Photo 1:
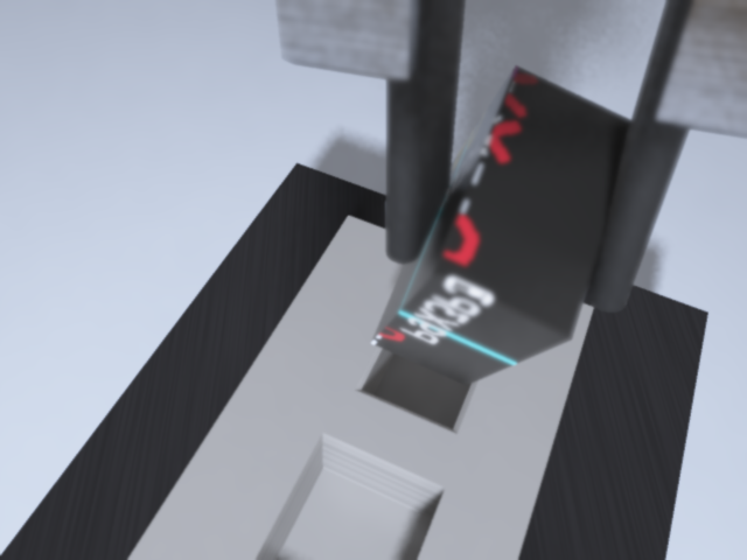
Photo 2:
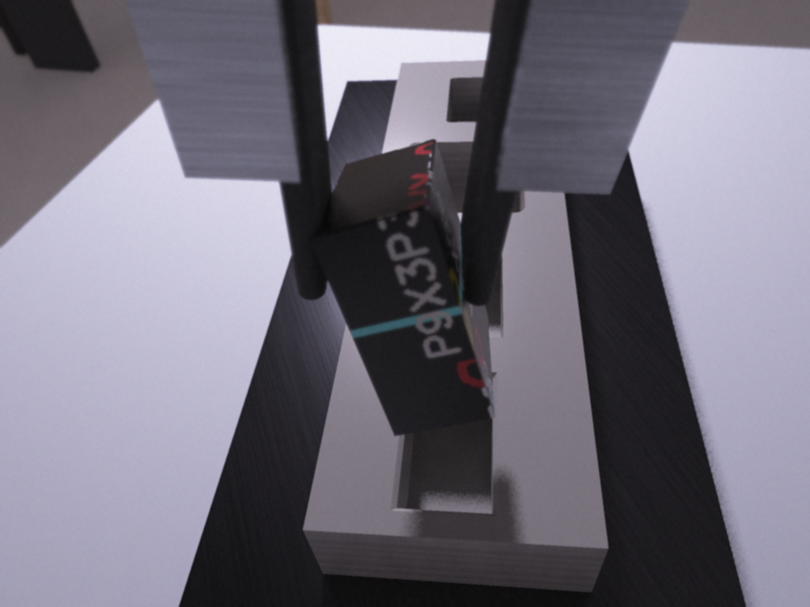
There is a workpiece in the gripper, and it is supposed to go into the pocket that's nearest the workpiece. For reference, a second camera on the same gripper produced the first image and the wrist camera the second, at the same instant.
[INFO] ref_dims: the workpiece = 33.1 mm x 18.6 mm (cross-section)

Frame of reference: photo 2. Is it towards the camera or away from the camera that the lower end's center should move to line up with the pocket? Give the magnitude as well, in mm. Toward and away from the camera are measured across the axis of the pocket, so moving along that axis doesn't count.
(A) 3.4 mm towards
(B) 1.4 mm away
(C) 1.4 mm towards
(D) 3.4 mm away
C

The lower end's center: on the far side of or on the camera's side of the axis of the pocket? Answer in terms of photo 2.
Far side

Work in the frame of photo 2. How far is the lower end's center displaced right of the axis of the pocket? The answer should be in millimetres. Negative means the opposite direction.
0.3

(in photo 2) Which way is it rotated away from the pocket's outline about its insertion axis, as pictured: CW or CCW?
CCW

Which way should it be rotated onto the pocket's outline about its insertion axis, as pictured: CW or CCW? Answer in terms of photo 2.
CW

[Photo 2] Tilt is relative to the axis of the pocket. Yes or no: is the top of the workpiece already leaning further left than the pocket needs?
yes

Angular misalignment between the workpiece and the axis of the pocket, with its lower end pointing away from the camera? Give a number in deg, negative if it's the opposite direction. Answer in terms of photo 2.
-16

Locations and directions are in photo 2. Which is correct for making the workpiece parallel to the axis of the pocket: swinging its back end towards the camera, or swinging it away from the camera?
Towards

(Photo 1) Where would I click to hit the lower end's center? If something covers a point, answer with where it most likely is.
(449,284)

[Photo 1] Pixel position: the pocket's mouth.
(437,340)

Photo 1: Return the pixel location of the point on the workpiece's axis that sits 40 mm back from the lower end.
(537,198)

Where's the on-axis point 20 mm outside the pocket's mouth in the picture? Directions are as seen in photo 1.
(451,285)

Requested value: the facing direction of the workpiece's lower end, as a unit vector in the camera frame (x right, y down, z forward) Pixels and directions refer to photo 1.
[-0.18, 0.28, 0.94]

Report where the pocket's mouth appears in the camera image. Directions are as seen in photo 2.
(448,436)

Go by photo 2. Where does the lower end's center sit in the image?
(446,372)

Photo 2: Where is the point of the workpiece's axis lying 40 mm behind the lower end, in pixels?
(382,191)

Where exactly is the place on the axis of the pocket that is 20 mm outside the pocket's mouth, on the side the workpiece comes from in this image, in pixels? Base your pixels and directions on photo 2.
(445,383)

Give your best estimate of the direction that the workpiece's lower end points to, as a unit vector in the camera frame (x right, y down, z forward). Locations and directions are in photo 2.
[0.30, 0.82, 0.48]

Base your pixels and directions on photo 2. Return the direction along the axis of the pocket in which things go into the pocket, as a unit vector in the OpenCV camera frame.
[0.08, 0.68, 0.73]

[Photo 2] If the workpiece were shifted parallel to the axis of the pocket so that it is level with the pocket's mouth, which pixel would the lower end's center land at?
(449,430)

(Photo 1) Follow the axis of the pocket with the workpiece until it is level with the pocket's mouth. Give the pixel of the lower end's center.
(434,344)

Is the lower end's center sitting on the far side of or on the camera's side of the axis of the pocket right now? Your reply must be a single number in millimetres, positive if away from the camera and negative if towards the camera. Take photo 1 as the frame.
-1.3

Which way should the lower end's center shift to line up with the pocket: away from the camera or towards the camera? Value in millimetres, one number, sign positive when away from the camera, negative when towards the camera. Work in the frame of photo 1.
1.3
